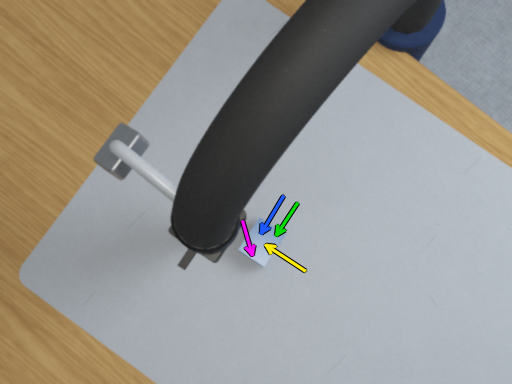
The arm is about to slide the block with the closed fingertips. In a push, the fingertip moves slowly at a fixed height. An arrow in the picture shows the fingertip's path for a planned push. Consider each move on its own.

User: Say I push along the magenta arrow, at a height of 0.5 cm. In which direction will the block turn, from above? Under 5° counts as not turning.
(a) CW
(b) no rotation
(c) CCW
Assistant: c

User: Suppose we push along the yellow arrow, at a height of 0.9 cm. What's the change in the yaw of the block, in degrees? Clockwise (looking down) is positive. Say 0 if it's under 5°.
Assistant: 0
